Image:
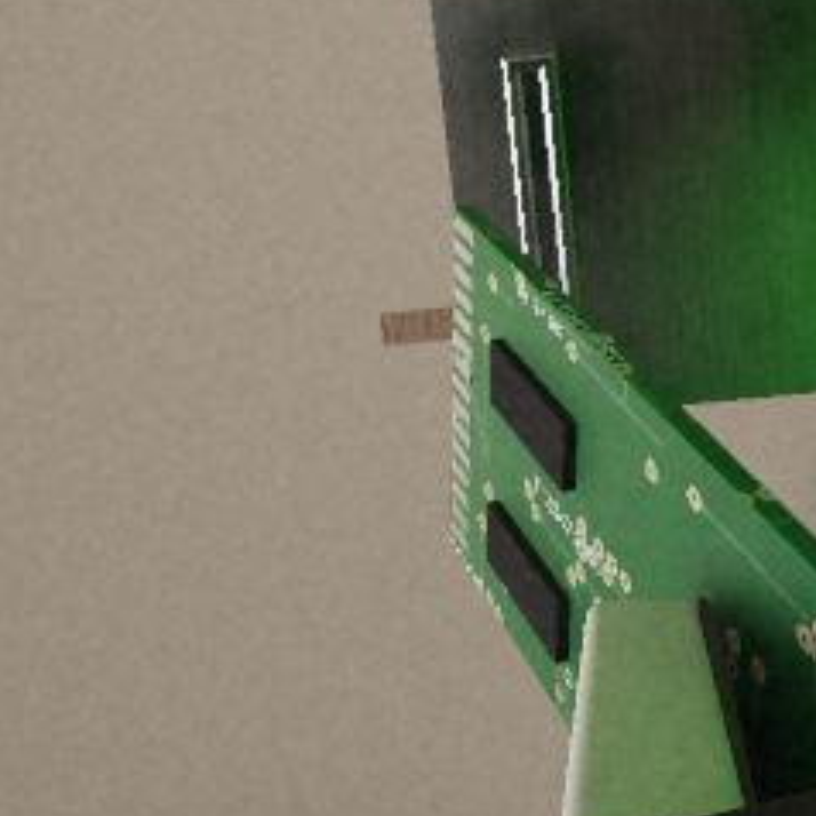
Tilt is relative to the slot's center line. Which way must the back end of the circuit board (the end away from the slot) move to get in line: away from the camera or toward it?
Toward it

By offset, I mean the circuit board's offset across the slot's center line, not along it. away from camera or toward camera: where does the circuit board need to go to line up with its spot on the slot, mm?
toward camera, 1.6 mm

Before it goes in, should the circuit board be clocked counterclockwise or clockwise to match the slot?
counterclockwise

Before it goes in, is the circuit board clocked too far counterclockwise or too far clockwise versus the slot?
clockwise

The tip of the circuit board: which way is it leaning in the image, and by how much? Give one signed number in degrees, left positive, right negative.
26°

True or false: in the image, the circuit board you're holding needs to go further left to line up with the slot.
False
